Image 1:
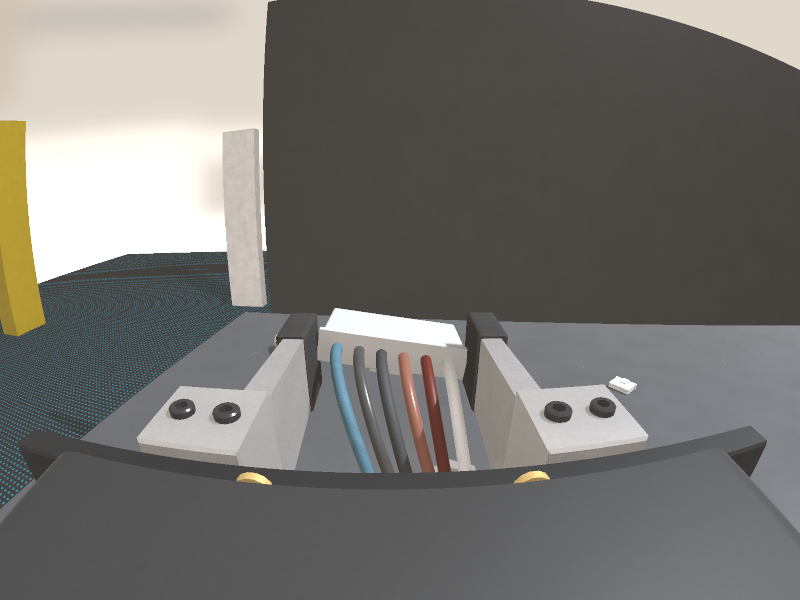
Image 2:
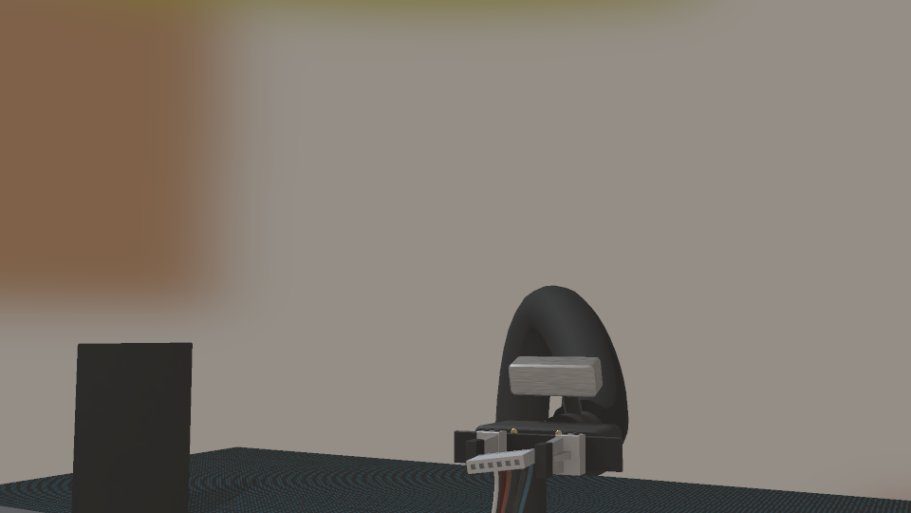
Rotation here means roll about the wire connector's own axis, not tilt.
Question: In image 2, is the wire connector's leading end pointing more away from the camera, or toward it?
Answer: toward
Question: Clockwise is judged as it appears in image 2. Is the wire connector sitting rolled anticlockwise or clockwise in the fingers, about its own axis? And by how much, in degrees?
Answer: anticlockwise, 8°
